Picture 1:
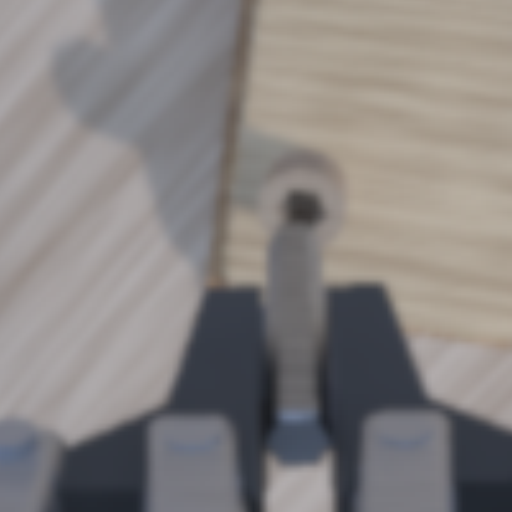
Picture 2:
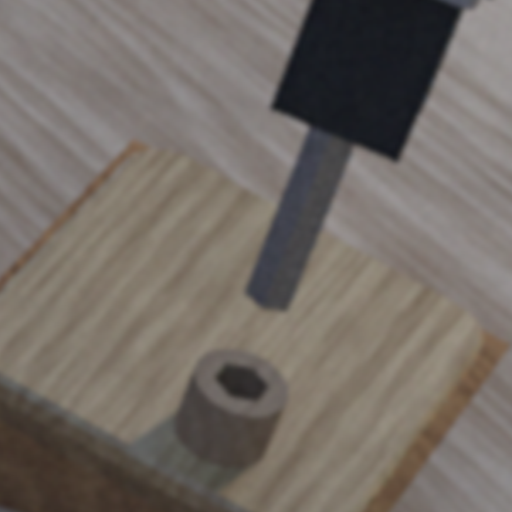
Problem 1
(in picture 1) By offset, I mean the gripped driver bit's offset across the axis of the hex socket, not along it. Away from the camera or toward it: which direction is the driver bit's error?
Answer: Toward the camera.

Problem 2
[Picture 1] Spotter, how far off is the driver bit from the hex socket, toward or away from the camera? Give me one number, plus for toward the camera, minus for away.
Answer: +1.0 mm

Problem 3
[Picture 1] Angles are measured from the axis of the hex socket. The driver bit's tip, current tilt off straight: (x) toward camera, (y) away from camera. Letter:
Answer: y

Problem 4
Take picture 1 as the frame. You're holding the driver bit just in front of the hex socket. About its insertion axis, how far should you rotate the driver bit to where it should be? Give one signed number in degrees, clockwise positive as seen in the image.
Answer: +9.0°

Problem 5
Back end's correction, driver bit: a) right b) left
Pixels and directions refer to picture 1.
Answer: b

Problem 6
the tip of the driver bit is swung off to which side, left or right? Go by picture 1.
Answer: left
